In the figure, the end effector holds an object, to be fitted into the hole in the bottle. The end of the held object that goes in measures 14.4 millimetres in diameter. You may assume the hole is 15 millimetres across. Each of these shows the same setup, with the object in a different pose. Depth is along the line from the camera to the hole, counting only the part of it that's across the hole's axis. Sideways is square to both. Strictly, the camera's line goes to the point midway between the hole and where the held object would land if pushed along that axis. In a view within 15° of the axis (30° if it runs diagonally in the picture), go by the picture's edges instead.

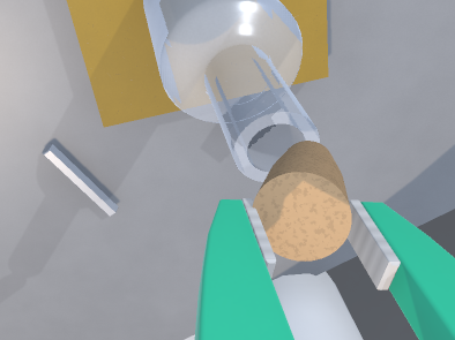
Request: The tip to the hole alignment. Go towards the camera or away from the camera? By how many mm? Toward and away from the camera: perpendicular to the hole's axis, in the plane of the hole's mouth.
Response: 1.2 mm away

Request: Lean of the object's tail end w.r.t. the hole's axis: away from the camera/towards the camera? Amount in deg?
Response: 30 deg towards

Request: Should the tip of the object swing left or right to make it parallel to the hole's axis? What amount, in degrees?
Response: 8 deg left

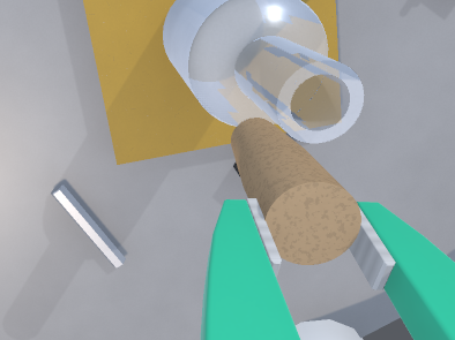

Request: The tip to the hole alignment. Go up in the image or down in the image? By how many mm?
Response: 6.1 mm up

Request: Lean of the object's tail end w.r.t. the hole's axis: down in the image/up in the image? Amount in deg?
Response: 0 deg

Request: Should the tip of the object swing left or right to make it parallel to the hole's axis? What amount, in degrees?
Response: 3 deg left

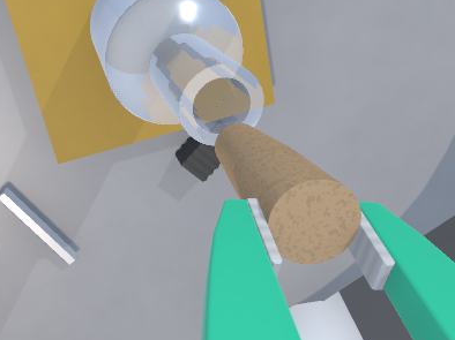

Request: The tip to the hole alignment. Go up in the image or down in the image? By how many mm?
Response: 6.5 mm up

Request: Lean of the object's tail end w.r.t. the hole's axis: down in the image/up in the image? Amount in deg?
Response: 4 deg up

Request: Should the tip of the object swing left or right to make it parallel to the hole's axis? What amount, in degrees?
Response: 3 deg left

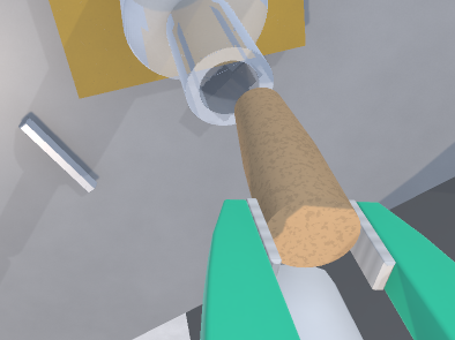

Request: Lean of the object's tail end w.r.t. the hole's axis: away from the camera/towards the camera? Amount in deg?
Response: 2 deg towards

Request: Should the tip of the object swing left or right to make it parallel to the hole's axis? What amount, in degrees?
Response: 3 deg left

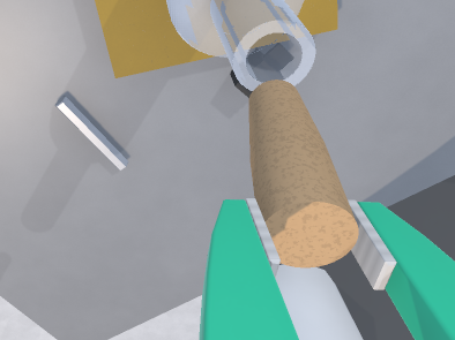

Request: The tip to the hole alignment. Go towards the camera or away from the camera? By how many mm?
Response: 5.2 mm away

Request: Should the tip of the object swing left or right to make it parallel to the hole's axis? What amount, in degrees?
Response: 6 deg left

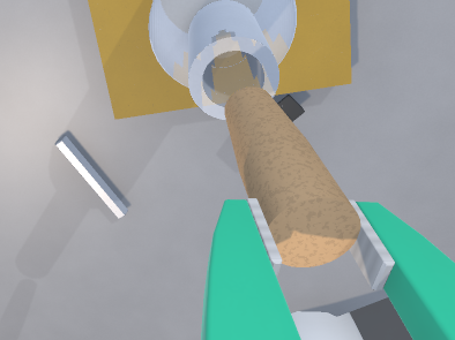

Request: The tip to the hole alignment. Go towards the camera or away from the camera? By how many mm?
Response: 3.8 mm towards

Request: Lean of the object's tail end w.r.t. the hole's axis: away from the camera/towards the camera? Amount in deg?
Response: 9 deg away

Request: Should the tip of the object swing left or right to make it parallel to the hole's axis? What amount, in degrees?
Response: 6 deg right

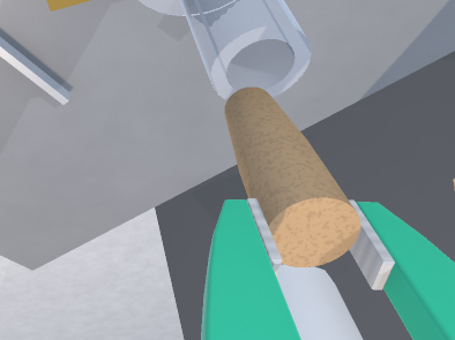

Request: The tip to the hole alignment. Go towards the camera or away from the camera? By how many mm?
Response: 9.0 mm towards

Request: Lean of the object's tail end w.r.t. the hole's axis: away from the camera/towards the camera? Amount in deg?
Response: 17 deg towards

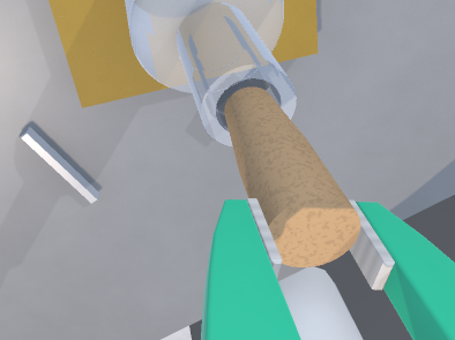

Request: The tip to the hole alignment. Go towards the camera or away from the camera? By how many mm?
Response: 0.0 mm

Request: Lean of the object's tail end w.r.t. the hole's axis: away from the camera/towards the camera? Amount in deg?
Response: 0 deg

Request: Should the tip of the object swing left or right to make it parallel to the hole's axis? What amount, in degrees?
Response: 0 deg
